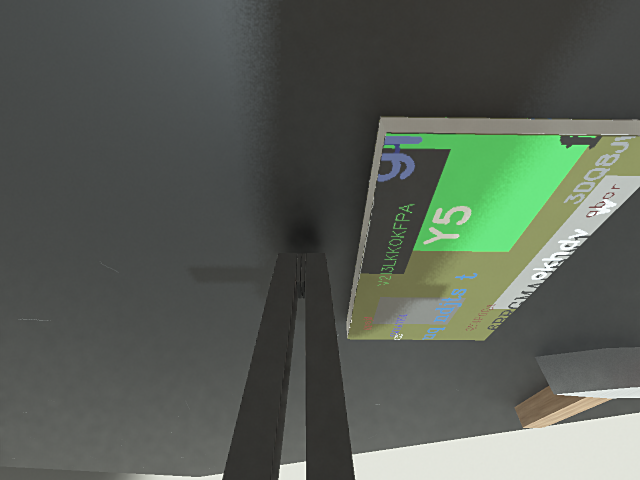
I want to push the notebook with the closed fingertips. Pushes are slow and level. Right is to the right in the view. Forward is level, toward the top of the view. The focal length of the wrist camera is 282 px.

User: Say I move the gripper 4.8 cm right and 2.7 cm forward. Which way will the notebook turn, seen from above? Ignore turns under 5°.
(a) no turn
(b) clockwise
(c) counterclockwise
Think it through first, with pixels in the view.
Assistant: The push goes from (302, 262) to (410, 224).
In the view, it goes mostly right.
The center of mass is at (450, 266).
The push's line passes above the center of mass.
Pushing right, above the center of mass, turns it clockwise.
Answer: b

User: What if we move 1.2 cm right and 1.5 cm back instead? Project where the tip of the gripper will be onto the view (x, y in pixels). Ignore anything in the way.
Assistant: (326, 280)
